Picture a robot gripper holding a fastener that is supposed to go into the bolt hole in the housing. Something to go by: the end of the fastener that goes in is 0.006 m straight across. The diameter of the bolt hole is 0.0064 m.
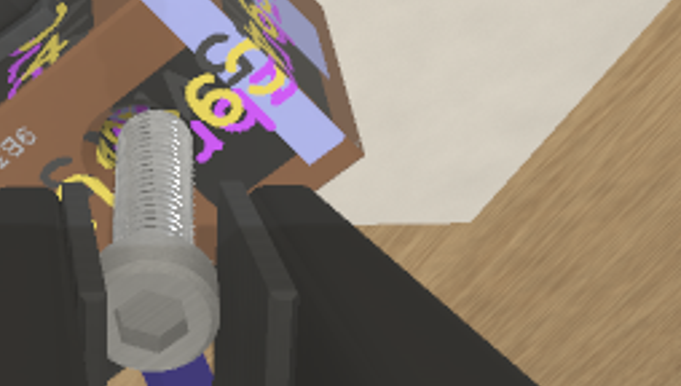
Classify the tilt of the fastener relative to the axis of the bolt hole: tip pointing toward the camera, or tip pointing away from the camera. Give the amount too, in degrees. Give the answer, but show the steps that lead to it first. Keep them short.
Tip at [155, 141]
20 mm back along its center line: [152, 284]
If it were straight, that would be at [175, 295]
The difference has a component of 13.0 px toward the camera
At about 11.42 px/mm, that's 13.0 / 11.42 = 1.1 mm
Its back end leans asin(1.1 / 20) = 3° that way, so its tip points away from the camera
So: away, 3°
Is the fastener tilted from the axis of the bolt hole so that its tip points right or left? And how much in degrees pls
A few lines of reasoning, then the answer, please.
Tip at [155, 141]
20 mm back along its center line: [152, 284]
If it were straight, that would be at [175, 295]
The difference has a component of 21.4 px left
At about 14.36 px/mm, that's 21.4 / 14.36 = 1.5 mm
Its back end leans asin(1.5 / 20) = 4° that way, so its tip points right
So: right, 4°
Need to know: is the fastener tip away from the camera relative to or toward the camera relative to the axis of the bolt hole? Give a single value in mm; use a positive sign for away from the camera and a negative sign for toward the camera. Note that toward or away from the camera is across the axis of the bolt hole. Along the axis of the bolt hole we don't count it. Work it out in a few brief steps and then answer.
Tip at [155, 141], bolt hole at [139, 149]
Gap along the axis ≈ 0.8 mm
Pushed straight in, it lands at [154, 136]
Its miss has a component of 11.3 px toward the camera
Scale that way ≈ 10.72 px/mm
Offset = 11.3 / 10.72 = 1.1 mm
So: -1.1
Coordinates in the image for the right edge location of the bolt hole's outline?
[179, 144]
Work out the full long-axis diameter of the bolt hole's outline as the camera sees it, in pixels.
82 px
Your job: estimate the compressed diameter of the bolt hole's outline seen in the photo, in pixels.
68 px
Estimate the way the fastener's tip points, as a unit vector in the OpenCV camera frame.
[0.06, -0.57, 0.82]
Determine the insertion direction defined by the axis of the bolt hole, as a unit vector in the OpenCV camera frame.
[-0.02, -0.61, 0.80]
